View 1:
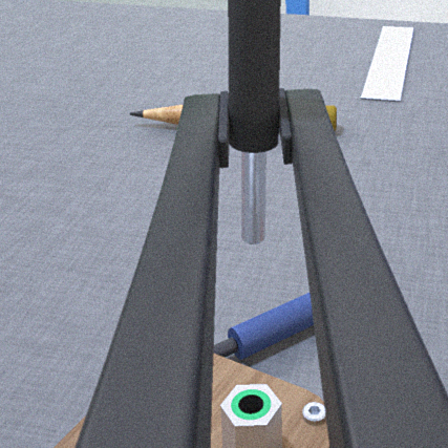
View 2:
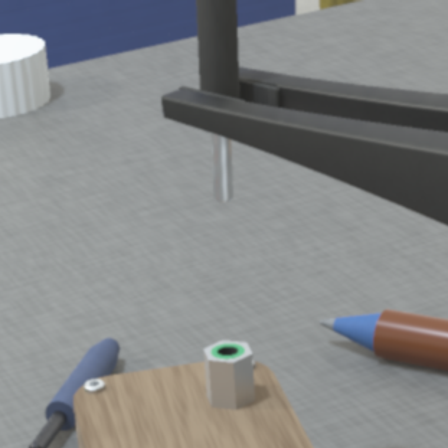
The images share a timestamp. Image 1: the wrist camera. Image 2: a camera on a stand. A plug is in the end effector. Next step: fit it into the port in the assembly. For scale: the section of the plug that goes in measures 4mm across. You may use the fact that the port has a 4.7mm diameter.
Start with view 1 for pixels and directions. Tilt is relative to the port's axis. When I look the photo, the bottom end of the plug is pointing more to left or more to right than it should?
left
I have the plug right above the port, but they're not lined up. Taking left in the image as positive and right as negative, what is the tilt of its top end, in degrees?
-1.8°
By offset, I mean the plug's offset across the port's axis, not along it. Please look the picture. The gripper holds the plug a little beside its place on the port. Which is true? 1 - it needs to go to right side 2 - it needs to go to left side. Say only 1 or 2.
2
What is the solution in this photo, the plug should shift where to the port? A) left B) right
A
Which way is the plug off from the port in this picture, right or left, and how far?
Right, 1.3 mm
